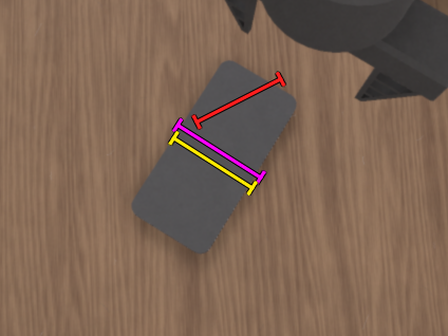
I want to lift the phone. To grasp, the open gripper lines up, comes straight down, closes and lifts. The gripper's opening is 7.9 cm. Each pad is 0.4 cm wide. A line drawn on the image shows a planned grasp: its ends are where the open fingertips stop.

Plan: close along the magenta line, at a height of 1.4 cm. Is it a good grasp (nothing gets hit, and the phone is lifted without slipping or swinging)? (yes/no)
no
